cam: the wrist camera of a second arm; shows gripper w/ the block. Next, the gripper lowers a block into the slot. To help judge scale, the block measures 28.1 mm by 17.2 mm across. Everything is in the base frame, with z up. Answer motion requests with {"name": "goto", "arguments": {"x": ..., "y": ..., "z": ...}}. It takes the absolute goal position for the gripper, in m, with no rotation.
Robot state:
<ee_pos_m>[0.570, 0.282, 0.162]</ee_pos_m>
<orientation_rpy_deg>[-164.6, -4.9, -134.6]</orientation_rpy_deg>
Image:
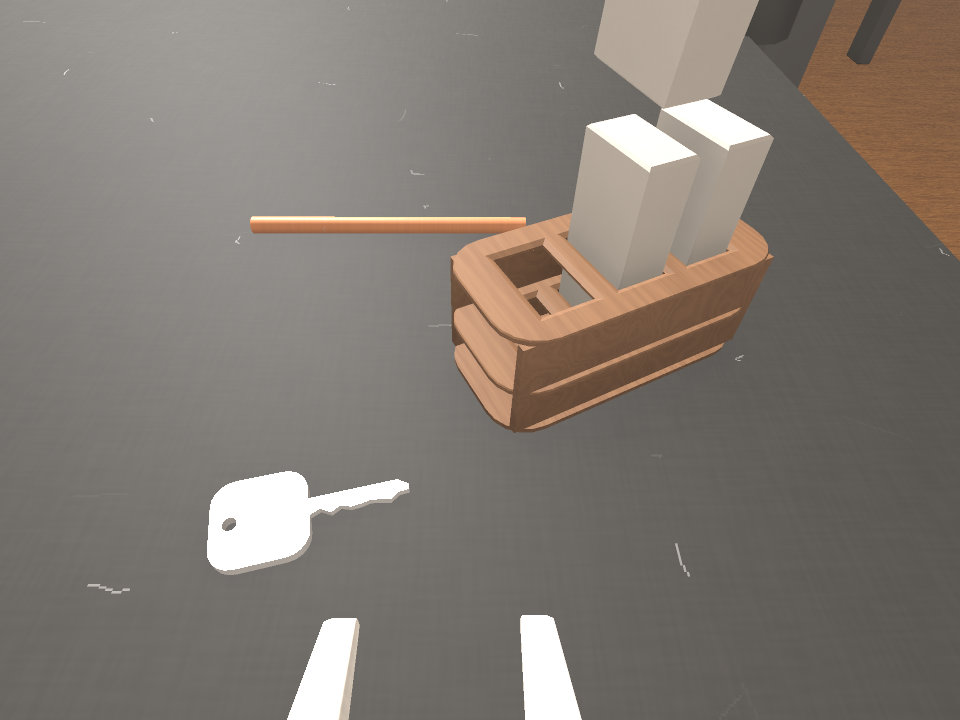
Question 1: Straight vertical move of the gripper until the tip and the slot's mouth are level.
{"name": "goto", "arguments": {"x": 0.570, "y": 0.282, "z": 0.106}}
